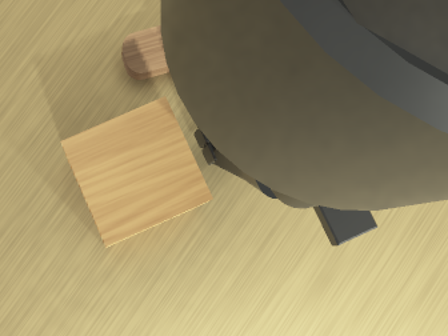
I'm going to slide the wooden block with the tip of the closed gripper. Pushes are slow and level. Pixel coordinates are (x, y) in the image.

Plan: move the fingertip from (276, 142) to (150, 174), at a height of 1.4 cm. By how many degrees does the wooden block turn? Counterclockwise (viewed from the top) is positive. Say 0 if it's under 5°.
0
